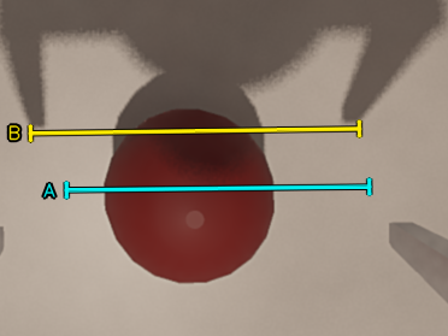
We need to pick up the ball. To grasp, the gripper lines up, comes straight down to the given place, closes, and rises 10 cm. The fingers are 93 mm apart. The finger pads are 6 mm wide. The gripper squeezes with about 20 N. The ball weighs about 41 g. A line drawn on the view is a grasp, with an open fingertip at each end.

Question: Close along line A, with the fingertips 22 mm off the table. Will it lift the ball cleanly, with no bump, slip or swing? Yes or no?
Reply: Yes
